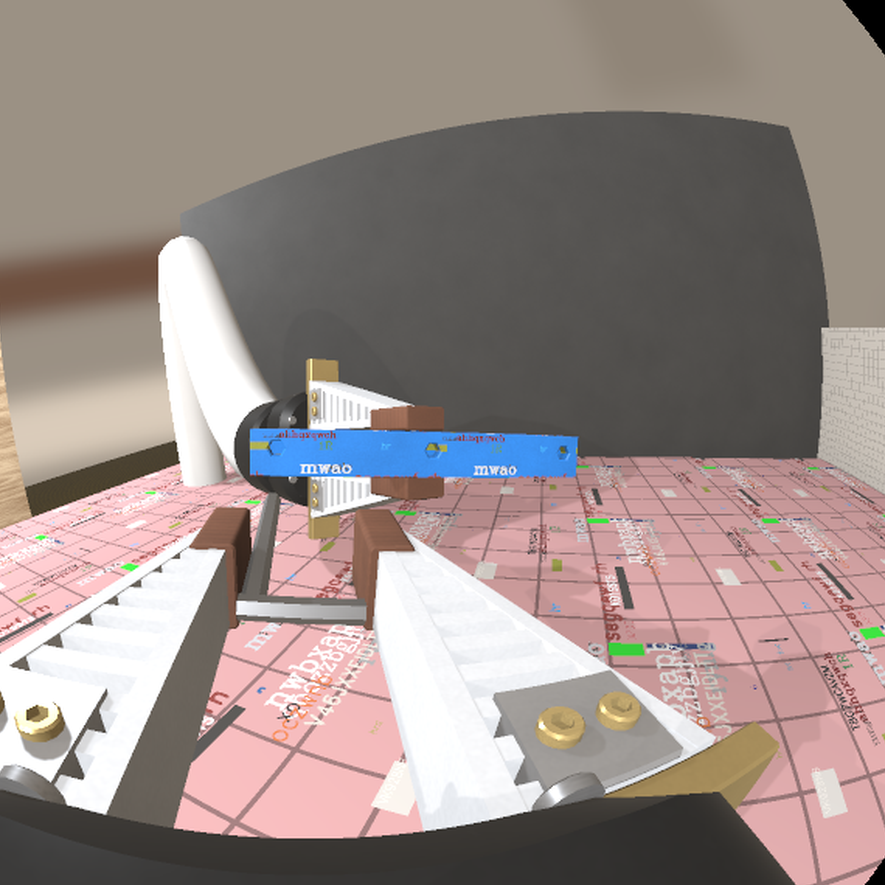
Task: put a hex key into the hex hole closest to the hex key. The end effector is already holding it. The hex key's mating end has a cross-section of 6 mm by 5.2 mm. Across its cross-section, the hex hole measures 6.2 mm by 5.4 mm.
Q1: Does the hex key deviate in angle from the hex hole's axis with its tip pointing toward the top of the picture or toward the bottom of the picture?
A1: up
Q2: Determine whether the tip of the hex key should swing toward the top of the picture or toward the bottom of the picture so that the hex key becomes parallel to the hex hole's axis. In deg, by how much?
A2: down, 9 degrees
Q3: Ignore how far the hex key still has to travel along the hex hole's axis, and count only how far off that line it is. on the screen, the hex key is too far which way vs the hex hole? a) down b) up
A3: a
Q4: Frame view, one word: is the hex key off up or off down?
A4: down
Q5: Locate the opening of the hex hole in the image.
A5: (276, 448)
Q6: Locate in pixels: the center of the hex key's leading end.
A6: (272, 499)
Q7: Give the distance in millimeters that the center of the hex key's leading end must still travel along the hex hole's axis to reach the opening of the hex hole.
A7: Unclear from nearly end-on: probably 0 to 14 mm. A look from the side would settle it.
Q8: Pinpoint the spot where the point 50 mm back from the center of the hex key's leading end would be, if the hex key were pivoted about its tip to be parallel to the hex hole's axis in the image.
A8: (259, 536)
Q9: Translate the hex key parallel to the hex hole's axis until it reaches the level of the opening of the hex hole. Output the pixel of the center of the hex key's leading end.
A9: (274, 495)
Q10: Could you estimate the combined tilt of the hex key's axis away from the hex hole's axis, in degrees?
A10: 9 degrees
